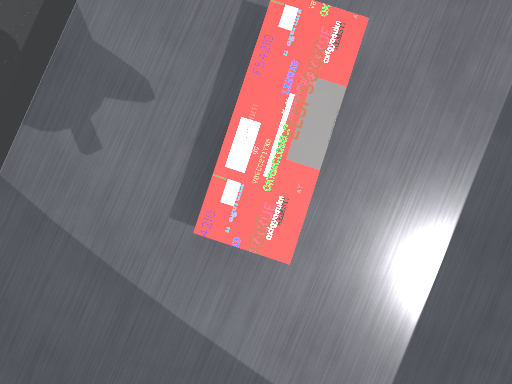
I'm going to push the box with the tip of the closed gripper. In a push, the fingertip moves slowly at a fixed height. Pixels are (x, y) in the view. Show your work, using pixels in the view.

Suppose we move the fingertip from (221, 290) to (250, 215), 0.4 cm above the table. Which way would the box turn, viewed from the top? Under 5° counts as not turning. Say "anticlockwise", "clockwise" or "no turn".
Center of mass: (280, 129)
Looking along the push, its line passes 0.2 cm right of the center of mass.
That leaves almost no lever to turn it.
Answer: no turn
